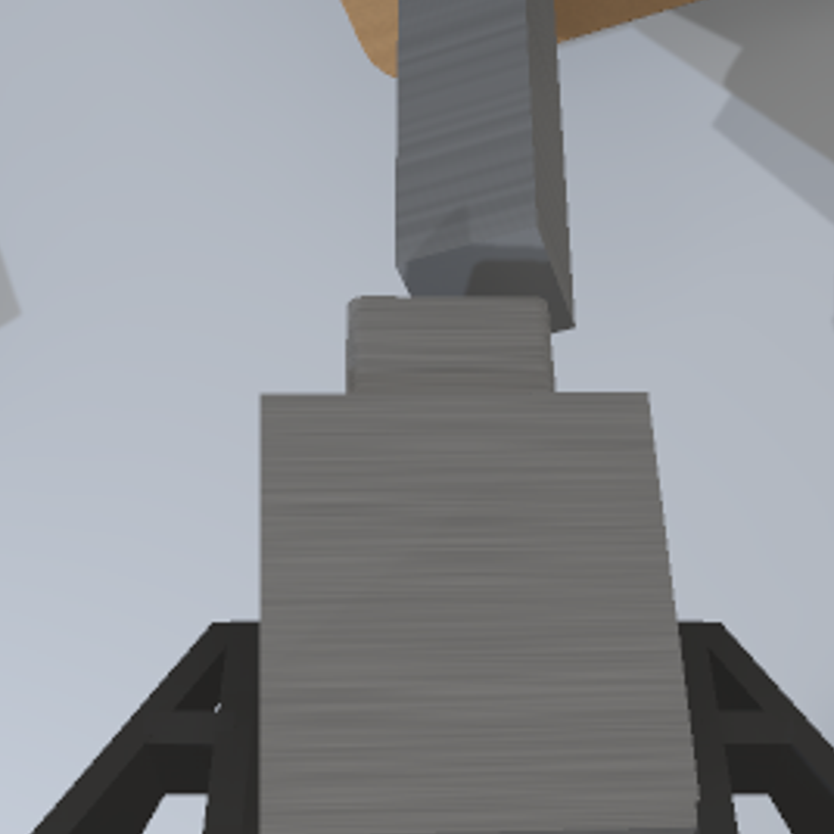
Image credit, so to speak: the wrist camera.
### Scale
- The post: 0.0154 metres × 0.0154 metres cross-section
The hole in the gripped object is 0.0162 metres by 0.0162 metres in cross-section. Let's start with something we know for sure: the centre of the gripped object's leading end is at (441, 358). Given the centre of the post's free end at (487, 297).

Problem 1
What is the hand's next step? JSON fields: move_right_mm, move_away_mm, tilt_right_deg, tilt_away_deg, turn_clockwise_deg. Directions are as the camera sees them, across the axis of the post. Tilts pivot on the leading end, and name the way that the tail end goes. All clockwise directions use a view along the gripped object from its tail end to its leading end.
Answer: {"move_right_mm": 5.0, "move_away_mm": -2.3, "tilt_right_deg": -2, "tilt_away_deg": -5, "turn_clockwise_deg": -23}

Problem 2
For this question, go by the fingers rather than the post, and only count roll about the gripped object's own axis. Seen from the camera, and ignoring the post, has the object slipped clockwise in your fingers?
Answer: Yes

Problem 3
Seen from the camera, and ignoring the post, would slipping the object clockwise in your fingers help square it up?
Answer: No

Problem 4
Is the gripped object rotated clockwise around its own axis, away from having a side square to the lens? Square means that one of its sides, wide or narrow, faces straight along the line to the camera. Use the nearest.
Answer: yes

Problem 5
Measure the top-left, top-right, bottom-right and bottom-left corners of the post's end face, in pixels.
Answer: (394, 264), (536, 226), (575, 328), (442, 360)

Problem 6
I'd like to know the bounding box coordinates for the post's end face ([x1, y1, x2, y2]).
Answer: [394, 226, 575, 360]

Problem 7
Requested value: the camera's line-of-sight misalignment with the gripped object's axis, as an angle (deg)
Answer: 53

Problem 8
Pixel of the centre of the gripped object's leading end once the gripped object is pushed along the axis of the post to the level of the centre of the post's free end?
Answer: (441, 313)
